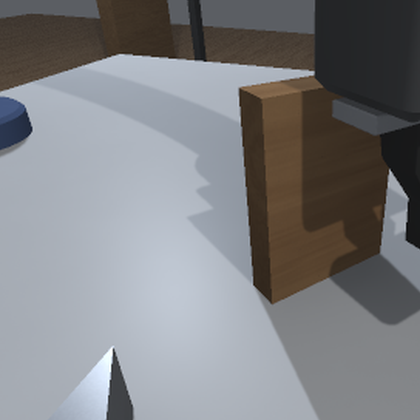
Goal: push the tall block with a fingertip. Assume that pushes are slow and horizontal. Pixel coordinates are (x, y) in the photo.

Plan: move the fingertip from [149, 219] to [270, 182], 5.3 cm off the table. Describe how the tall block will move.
It slides along with almost no turn.
